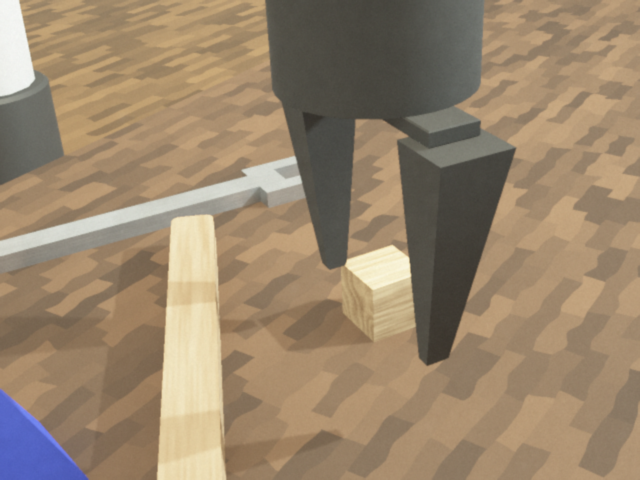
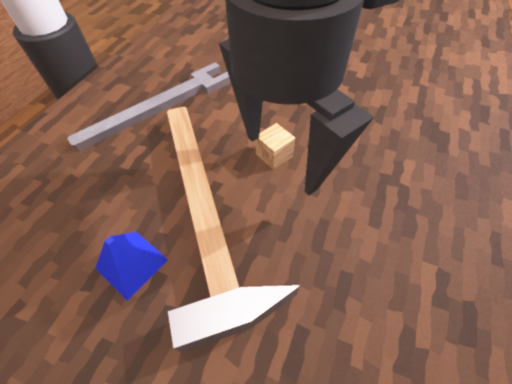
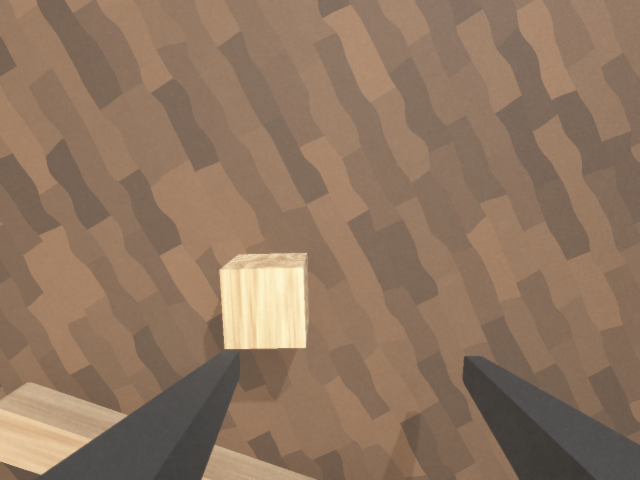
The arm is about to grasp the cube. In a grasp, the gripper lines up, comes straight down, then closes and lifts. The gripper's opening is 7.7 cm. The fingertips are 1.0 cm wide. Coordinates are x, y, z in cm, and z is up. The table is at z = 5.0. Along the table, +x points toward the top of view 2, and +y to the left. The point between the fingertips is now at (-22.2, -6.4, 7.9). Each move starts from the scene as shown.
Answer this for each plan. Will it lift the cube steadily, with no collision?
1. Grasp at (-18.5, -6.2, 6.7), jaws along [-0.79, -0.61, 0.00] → Yes
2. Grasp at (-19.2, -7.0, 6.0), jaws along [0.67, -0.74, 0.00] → Yes
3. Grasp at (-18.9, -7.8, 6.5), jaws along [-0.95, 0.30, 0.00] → No
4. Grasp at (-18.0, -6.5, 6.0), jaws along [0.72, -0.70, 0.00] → Yes
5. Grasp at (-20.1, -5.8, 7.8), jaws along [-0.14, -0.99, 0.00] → No
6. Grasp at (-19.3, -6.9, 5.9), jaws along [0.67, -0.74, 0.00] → Yes
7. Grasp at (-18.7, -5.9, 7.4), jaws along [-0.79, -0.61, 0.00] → Yes
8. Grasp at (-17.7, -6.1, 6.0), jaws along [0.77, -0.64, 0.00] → Yes
